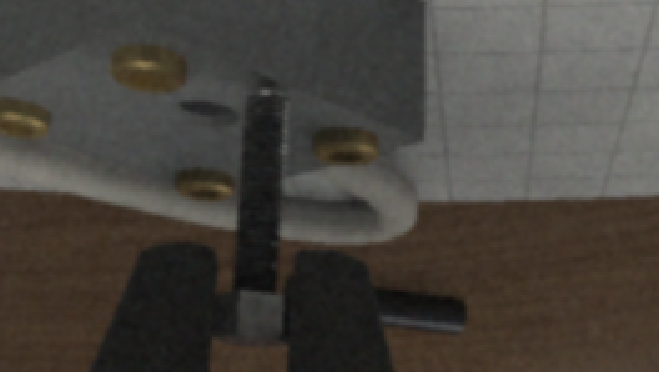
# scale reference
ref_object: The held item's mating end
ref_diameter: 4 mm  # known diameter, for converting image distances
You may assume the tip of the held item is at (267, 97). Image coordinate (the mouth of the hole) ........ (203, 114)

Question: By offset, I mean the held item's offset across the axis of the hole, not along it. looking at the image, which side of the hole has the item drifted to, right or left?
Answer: right
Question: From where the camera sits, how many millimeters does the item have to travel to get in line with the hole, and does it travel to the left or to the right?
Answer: 5.8 mm, to the left
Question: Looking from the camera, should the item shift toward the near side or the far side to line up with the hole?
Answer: Far side
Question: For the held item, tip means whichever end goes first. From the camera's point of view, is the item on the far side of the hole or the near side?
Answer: The near side
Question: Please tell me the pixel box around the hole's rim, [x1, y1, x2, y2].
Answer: [176, 104, 230, 123]
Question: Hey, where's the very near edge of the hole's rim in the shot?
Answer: (203, 104)
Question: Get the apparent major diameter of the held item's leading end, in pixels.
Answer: 45 px
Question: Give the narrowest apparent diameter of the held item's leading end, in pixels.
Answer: 16 px
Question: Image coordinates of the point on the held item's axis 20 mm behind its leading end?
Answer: (252, 318)
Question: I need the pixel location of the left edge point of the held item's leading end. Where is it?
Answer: (245, 95)
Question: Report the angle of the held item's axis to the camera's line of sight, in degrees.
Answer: 69°
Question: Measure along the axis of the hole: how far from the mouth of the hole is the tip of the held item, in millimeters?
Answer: 1.3 mm
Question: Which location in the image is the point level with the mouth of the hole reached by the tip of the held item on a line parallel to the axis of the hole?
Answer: (268, 84)
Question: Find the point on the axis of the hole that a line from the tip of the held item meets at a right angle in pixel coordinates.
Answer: (202, 126)
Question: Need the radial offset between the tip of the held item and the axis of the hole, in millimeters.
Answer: 11.0 mm
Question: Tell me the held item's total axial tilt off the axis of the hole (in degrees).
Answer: 0°
